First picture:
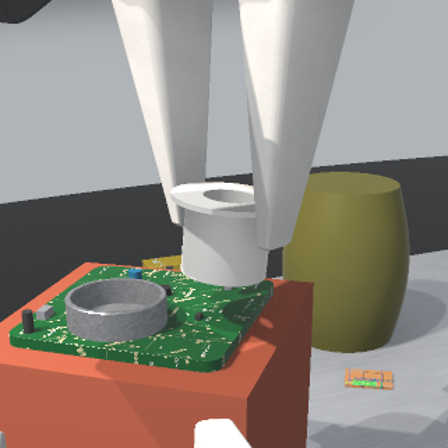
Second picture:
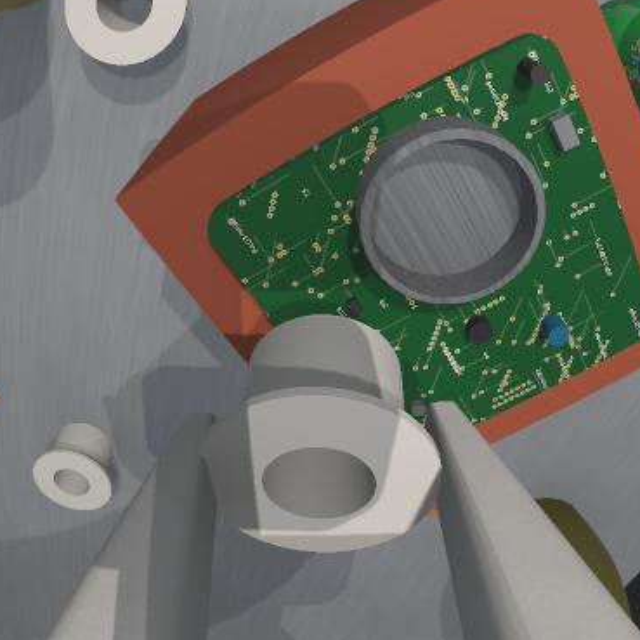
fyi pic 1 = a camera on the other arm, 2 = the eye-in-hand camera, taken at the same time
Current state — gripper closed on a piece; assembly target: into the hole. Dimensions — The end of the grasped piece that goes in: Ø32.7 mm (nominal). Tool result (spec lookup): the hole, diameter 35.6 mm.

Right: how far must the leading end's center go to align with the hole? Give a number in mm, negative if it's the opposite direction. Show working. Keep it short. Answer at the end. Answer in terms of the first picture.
Leading end at (223, 271), hole at (115, 294)
Gap along the axis ≈ 8.7 mm
Pushed straight in, it lands at (223, 292)
Its miss has a component of 108.2 px right
Scale that way ≈ 2.59 px/mm
Offset = 108.2 / 2.59 = 41.8 mm
Answer: -41.8
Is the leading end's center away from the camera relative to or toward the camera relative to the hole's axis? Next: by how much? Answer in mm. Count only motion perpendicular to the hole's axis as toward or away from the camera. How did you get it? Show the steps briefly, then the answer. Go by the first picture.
The first picture: leading end at (223, 271), hole at (115, 294)
The second picture: leading end at (324, 377), hole at (456, 222)
Let g be the gap along the axis, d the offset away from the first picture's camera, and s the offset to the right in the first picture
s ≈ 41.8 mm
In the first picture it looks 6.5 mm out along the axis: 0.94 g + 0.34 d - 0.02 s = 6.5
In the second picture it looks 14.9 mm out along the axis: 0.44 g + 0.84 d + 0.3 s = 14.9
Solving: g = 8.4 mm, d = -1.6 mm
Answer: Toward, 1.6 mm
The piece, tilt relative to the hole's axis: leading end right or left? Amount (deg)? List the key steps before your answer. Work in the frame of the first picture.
Leading end at (223, 271)
20 mm back along its center line: (228, 221)
If it were straight, that would be at (222, 220)
The difference has a component of 5.2 px right
At about 2.66 px/mm, that's 5.2 / 2.66 = 2.0 mm
Its rear end leans asin(2.0 / 20) = 6° that way, so its leading end points left
Answer: Left, 6°
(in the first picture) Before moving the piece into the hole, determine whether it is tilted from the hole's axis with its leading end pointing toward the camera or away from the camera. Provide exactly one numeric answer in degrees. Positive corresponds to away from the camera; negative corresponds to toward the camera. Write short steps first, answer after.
If it were straight, the piece would be seen about 71° from end-on
It's seen about 71° from end-on
Its rear end leans 71 - 71 = 0°
Answer: 0
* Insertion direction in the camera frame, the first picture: [0.04, 0.92, 0.38]
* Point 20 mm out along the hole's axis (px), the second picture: (480, 266)
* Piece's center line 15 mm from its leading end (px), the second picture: (321, 427)
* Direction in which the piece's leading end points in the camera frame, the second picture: [-0.01, -0.59, 0.80]
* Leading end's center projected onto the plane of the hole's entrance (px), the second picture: (323, 354)
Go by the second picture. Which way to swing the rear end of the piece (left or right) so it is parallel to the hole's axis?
Right
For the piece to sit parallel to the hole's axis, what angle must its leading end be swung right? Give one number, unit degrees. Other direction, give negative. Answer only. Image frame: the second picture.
-5
